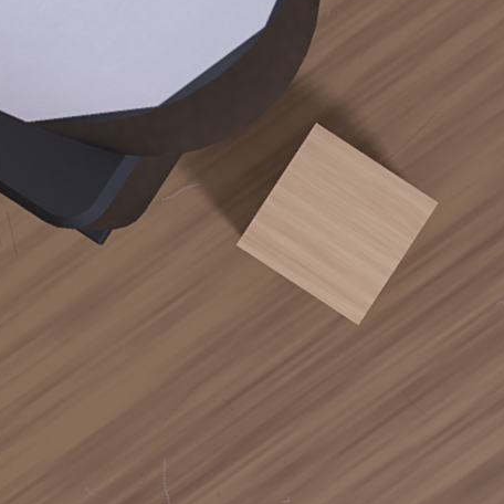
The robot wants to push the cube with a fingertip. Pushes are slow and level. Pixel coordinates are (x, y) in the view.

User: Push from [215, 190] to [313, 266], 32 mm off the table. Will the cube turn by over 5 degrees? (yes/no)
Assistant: yes
